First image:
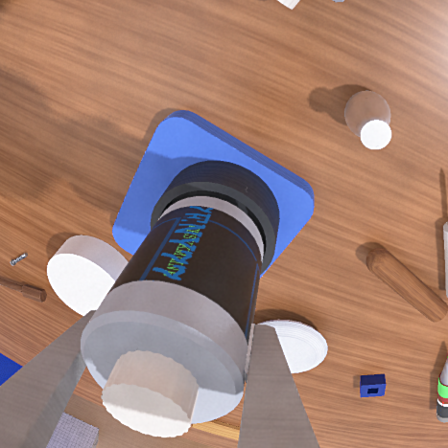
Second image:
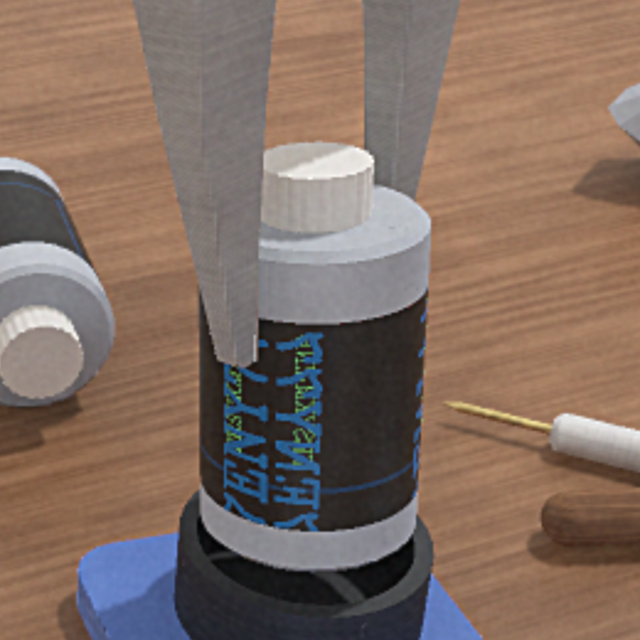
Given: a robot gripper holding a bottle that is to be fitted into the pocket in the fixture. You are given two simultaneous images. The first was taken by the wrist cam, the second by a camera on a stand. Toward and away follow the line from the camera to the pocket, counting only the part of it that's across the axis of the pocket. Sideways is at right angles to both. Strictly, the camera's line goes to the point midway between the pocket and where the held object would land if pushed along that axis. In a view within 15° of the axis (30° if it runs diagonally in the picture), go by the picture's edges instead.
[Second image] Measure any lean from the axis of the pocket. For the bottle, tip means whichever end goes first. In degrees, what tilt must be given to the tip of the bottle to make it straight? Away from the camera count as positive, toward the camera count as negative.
+6°
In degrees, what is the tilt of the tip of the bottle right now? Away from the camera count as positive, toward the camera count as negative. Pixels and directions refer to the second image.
-6°
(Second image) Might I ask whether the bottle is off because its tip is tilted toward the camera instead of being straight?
Yes
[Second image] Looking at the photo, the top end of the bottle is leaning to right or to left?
left
